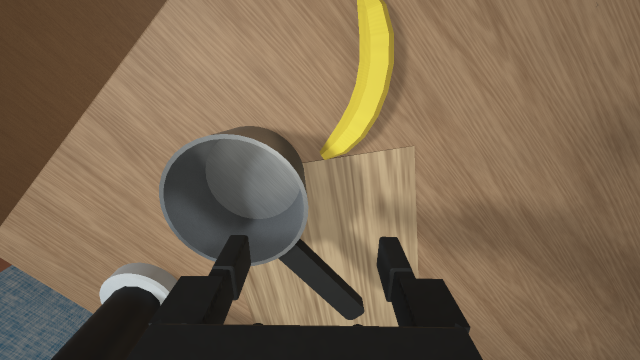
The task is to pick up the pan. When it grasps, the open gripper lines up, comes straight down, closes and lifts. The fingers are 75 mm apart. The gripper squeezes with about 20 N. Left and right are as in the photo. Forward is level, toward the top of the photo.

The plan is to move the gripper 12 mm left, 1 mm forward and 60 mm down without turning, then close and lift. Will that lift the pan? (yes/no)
no
